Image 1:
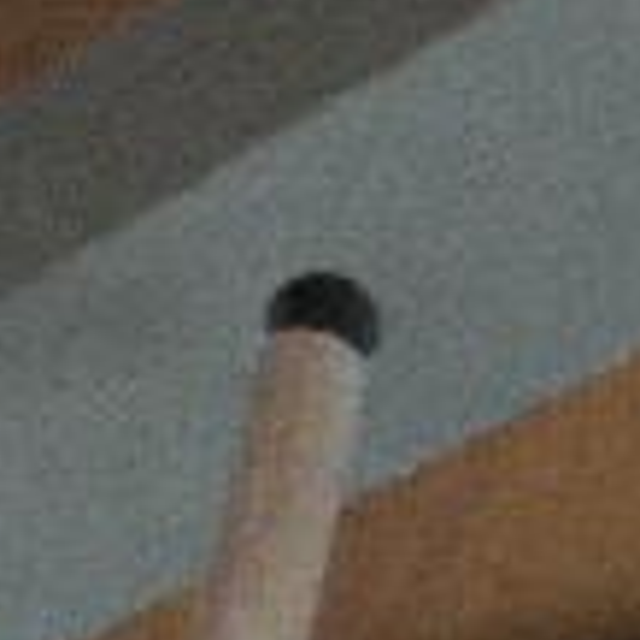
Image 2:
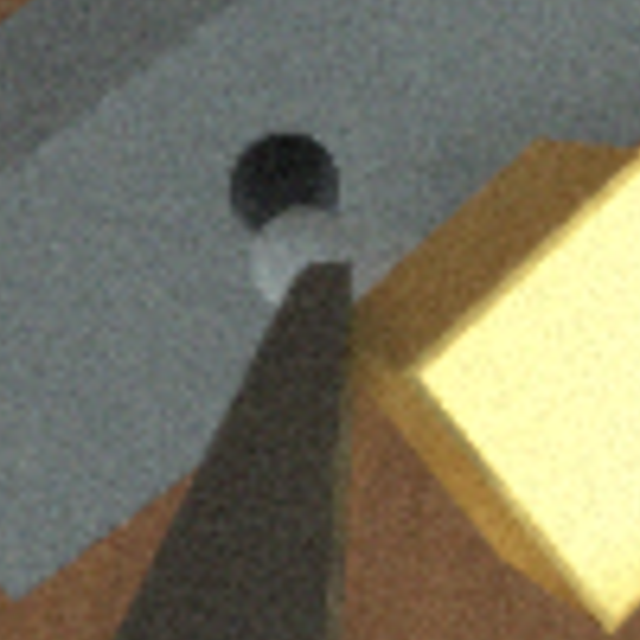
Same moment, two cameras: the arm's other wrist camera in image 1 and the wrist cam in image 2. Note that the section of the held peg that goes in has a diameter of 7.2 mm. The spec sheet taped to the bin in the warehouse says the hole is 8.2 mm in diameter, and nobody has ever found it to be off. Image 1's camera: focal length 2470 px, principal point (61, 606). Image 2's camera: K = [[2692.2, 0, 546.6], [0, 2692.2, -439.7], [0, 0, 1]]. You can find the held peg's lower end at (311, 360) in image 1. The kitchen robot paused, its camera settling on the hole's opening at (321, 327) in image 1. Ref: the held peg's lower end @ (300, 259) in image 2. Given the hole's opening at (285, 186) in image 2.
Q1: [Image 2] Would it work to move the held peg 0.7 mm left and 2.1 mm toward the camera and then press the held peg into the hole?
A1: Not yet. Tilt the held peg's rear end 10° left and 20° away from the camera, pivoting on its tip. Then make that move, and slide it straight in.
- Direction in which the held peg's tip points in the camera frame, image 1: [0.23, -0.81, 0.53]
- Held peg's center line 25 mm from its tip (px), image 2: (374, 288)
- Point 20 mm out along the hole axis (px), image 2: (295, 308)
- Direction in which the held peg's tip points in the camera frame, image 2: [-0.27, 0.17, 0.95]
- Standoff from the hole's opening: 8.0 mm
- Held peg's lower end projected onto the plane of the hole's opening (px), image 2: (296, 213)
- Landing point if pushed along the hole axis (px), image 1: (311, 299)
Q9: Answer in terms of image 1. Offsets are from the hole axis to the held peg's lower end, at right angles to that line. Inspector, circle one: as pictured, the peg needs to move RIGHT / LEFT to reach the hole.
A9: Right
